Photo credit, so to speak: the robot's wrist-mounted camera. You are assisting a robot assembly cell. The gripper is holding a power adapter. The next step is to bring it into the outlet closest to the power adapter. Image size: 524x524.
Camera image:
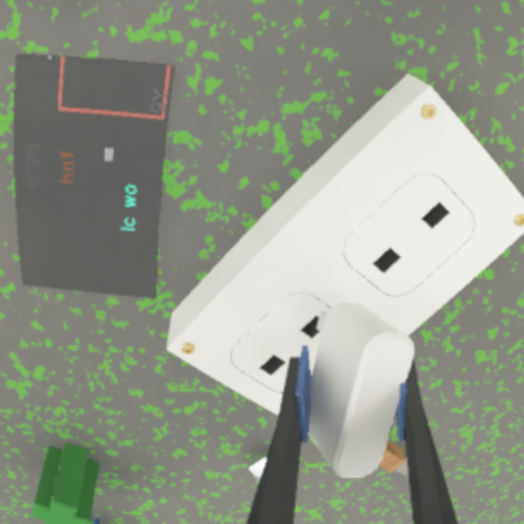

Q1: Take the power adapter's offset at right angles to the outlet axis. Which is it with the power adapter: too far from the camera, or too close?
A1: Too close to the camera, 2.1 mm.
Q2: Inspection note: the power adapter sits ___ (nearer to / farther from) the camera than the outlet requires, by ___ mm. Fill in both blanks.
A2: Nearer to, 2.1 mm
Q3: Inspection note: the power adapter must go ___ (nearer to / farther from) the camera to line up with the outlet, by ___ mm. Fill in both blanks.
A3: Farther from, 2.1 mm
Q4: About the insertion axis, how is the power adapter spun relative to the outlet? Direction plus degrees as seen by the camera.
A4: CCW 26.6°
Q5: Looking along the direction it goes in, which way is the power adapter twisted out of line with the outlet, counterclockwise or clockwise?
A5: It's twisted 26.6° counterclockwise out of line.
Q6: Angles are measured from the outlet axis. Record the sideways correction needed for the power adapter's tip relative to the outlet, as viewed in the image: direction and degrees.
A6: Right, 14.8°
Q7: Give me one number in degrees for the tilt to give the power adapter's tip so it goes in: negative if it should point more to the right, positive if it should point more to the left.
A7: -14.8°
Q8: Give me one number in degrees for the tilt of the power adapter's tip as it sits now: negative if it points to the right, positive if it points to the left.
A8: +14.8°
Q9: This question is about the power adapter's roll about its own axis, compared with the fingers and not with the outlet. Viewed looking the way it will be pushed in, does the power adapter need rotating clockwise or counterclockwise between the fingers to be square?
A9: counterclockwise
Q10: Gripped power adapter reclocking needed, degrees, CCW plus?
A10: +17.1°
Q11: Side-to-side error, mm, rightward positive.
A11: 7.8 mm
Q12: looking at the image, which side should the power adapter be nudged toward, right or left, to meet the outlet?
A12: left
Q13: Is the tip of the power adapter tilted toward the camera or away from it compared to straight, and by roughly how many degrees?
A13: Away from the camera, 12.3°
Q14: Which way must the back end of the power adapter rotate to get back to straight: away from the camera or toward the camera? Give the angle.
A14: Away from the camera, 12.3°
